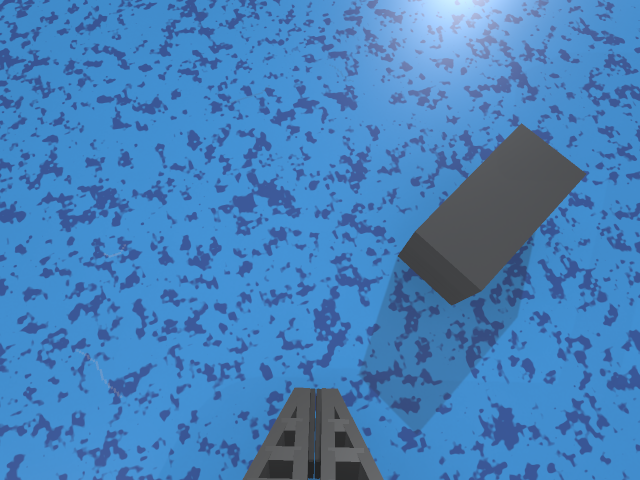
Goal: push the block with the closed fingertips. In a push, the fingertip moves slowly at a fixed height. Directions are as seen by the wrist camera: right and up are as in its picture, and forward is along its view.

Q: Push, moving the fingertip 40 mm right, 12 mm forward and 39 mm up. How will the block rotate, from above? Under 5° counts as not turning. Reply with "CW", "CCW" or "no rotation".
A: no rotation
